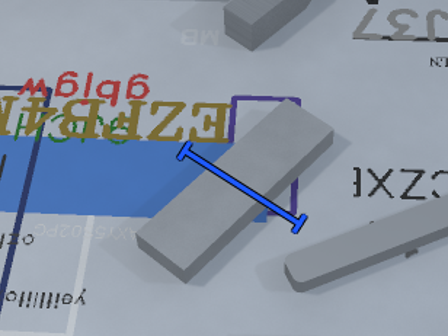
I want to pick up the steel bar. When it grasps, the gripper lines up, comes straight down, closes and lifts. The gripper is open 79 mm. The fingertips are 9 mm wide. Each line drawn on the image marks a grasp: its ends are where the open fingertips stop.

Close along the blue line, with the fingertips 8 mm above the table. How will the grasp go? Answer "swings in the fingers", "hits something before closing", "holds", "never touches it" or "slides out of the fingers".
holds
